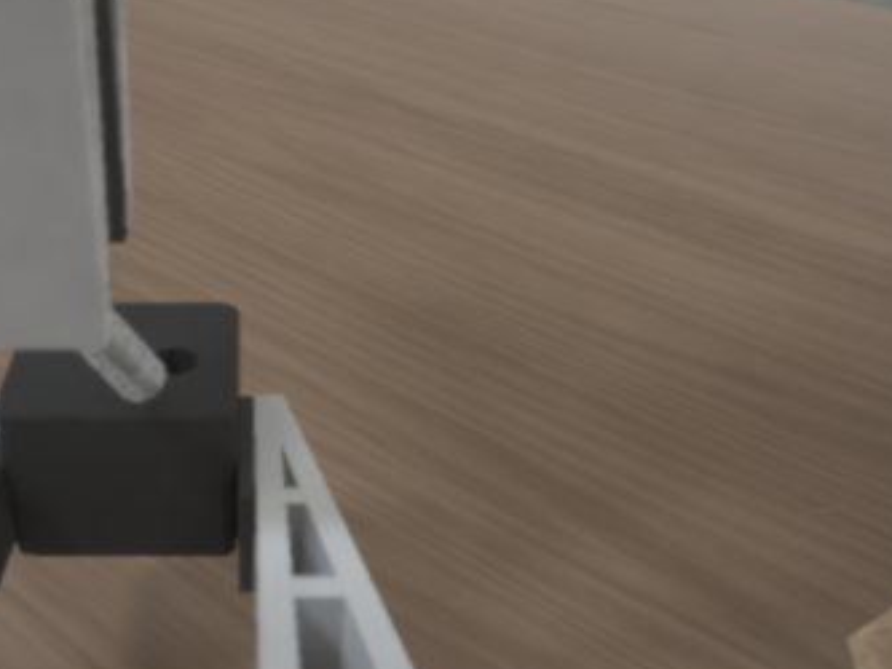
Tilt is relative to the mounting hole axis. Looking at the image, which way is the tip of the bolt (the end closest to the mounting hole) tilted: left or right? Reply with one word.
right

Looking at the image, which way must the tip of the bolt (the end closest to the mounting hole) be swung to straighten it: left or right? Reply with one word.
left

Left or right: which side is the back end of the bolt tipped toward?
Left

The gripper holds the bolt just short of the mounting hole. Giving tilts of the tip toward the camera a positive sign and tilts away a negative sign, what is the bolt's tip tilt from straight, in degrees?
-21°

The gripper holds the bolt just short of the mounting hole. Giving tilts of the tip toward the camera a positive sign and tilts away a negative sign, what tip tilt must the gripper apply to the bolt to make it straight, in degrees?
+21°

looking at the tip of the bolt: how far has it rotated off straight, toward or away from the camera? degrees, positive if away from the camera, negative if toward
+21°

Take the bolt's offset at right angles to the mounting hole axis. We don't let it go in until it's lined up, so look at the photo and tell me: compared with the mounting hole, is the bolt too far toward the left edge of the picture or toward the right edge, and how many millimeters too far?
Toward the left edge, 3.9 mm

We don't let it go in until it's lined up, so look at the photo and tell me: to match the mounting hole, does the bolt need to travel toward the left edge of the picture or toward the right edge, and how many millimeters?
Toward the right edge, 3.9 mm

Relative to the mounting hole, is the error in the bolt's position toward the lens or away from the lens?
Toward the lens

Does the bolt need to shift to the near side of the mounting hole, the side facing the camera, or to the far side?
far

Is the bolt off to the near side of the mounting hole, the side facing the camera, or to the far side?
near
